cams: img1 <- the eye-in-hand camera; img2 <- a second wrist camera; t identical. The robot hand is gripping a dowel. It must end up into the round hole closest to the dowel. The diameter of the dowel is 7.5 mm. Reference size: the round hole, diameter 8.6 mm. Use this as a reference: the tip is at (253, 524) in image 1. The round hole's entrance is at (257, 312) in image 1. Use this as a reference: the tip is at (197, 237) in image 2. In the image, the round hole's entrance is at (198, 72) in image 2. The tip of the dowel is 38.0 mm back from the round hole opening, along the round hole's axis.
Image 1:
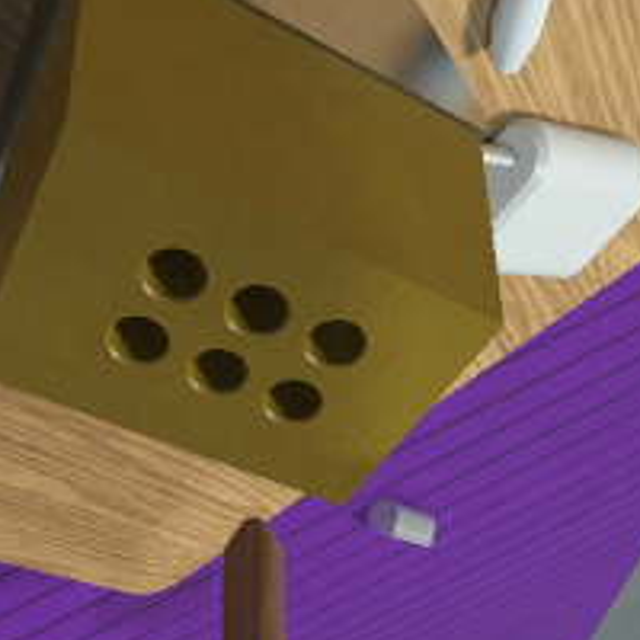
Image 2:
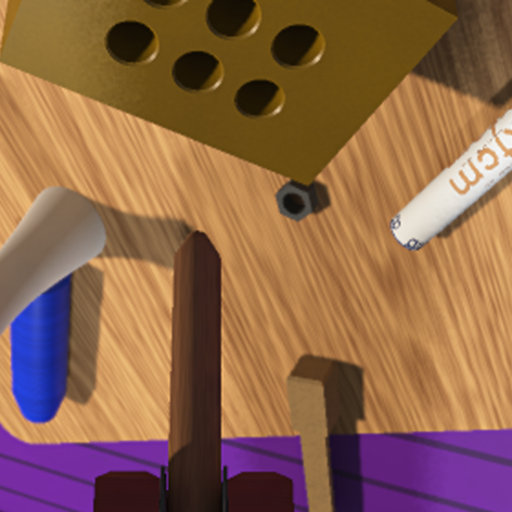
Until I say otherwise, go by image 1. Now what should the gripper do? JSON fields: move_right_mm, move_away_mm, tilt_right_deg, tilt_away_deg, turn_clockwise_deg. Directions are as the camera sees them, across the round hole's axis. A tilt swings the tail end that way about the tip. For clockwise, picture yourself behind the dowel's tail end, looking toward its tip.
{"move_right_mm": 0.2, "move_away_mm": -0.1, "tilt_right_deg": 0, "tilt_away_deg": 0, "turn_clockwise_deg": 0}
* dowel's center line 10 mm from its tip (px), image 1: (253, 589)
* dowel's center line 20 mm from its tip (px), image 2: (196, 342)
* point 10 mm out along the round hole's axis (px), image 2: (197, 112)
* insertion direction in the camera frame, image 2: [0.01, -0.89, 0.46]
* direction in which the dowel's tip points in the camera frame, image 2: [0.01, -0.89, 0.46]
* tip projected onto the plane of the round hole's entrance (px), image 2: (199, 72)
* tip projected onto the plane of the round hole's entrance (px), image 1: (255, 312)

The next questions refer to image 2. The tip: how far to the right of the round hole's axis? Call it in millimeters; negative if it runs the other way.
0

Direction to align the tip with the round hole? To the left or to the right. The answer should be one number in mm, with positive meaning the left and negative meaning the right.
0
